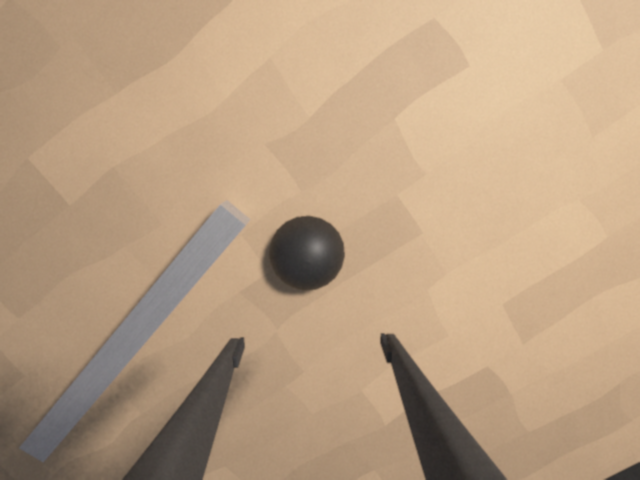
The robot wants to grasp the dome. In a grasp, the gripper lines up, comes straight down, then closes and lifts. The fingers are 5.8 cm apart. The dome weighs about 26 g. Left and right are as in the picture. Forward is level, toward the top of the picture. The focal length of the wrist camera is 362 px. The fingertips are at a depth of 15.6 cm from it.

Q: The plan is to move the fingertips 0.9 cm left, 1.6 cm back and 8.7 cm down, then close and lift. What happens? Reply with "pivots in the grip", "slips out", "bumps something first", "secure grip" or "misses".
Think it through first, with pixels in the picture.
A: Open fingertips: (255, 294) and (342, 292)
Their height above the table: 2.7 cm
Way in: clear.
Between the pads: nothing. They close 0.6 cm short of it.
Answer: misses

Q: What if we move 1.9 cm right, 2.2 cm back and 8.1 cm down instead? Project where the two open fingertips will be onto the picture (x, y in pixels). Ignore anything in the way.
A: (298, 306) and (385, 304)

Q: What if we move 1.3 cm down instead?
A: (250, 326) and (374, 323)

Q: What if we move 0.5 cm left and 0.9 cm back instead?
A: (233, 359) and (366, 355)

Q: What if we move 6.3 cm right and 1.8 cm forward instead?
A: (392, 301) and (530, 297)

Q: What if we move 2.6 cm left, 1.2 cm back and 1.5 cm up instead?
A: (173, 389) and (319, 385)

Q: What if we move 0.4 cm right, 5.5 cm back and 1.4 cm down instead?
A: (264, 423) and (378, 420)

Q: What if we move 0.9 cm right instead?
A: (264, 341) and (399, 337)

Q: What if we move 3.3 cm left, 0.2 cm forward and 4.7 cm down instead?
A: (199, 293) and (304, 290)
